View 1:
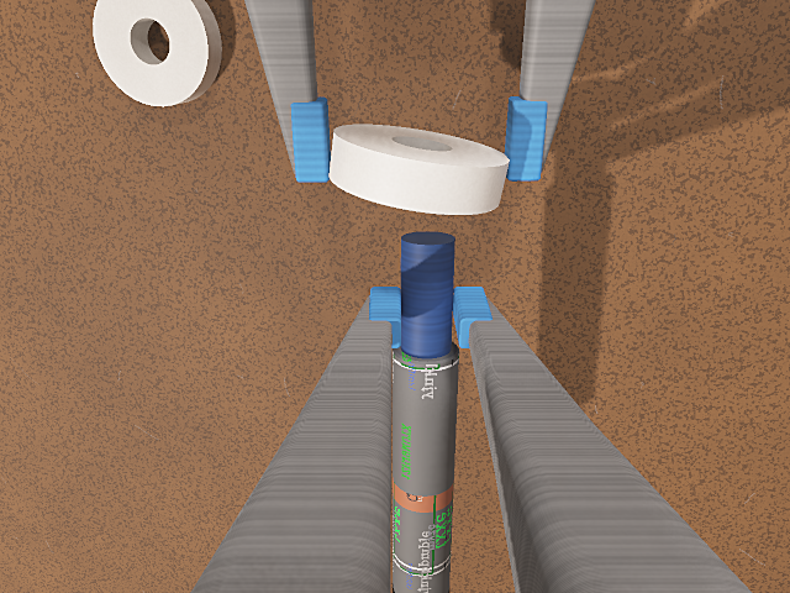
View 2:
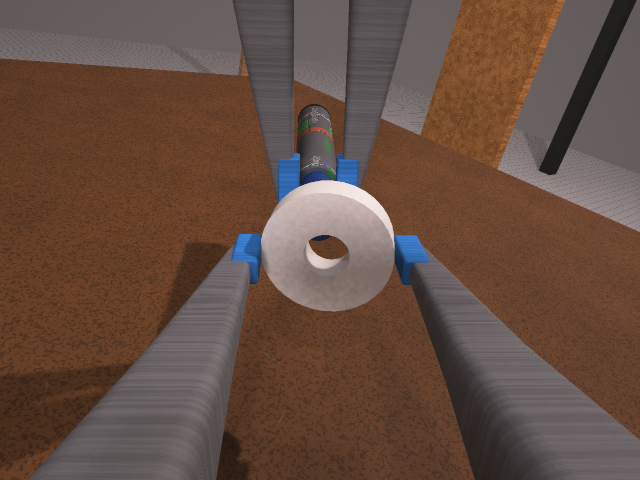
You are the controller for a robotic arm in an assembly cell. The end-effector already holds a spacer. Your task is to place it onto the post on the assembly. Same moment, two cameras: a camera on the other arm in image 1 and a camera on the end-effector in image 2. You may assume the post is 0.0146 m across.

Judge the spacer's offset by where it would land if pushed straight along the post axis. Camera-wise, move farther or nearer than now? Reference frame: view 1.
Farther
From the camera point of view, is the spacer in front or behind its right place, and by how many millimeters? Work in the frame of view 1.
In front, 2 mm
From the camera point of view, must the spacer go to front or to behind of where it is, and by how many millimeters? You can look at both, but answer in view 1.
To behind, 2 mm
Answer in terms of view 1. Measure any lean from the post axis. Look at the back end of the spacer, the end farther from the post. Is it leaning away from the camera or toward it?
Toward it
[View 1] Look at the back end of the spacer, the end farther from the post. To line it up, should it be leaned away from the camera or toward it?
Away
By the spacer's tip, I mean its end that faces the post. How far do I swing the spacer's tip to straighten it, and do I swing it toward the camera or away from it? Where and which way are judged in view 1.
4°, toward the camera
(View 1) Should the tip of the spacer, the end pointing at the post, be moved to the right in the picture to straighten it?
Yes
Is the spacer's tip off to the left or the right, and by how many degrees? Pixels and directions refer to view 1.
The left, 9°
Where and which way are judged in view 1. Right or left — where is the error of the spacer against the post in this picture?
Left
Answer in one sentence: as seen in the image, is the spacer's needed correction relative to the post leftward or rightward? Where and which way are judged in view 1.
Its needed correction is rightward.
